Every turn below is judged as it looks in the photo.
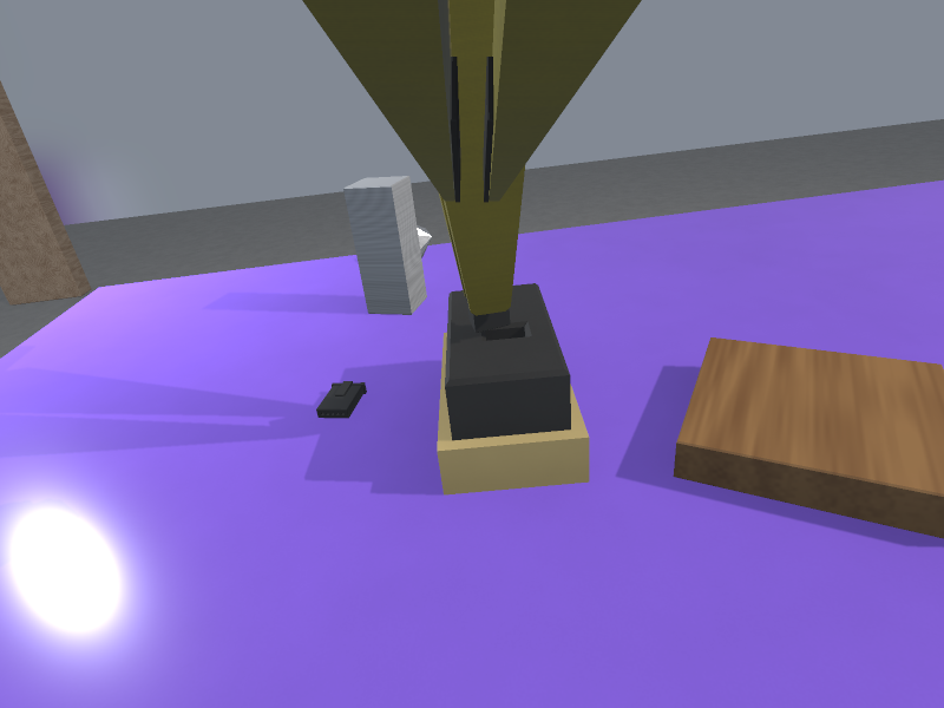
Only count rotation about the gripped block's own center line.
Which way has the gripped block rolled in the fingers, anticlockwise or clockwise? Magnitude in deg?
5.9° anticlockwise
